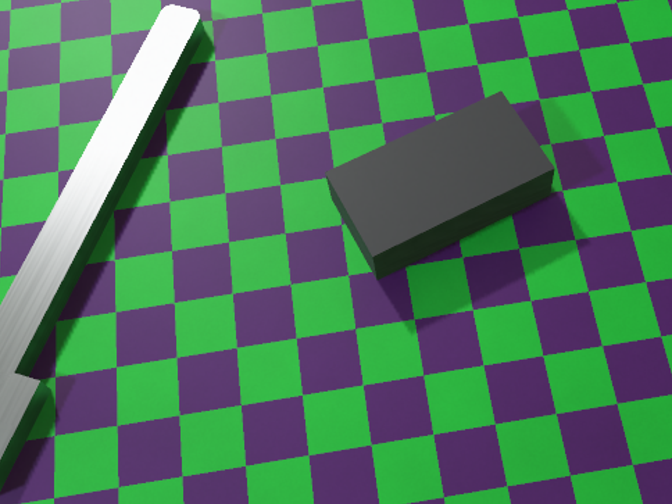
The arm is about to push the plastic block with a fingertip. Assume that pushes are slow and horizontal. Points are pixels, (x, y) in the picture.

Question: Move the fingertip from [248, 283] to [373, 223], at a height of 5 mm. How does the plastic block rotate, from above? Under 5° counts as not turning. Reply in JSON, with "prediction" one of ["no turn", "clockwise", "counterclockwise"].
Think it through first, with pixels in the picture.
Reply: In the picture, it goes mostly right.
The center of mass is at [440, 184]. Projected to the push's height, it's at [440, 190].
The push's line passes through the center of mass.
Pushing right, through the center of mass, slides it with almost no turn.
Answer: {"prediction": "no turn"}
